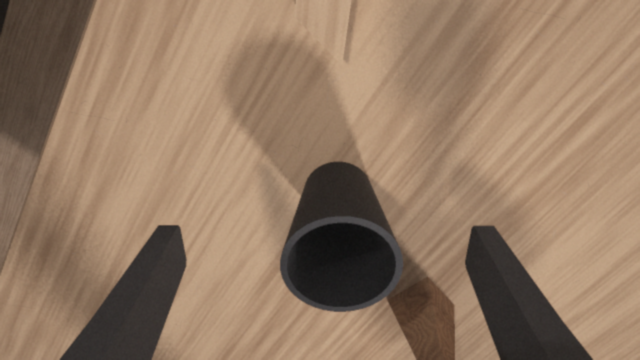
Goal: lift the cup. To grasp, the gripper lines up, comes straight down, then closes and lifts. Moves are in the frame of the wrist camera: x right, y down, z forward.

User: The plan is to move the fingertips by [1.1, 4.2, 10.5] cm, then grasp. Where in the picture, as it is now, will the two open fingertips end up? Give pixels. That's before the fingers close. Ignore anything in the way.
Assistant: [258, 290] and [426, 291]

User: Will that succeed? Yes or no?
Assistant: No

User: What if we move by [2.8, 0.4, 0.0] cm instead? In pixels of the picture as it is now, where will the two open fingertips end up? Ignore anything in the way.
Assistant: [266, 255] and [551, 256]

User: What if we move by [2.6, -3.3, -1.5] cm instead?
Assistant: [252, 142] and [568, 142]

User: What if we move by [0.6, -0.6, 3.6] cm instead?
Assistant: [224, 218] and [454, 218]

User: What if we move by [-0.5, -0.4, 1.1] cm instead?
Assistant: [179, 227] and [445, 227]
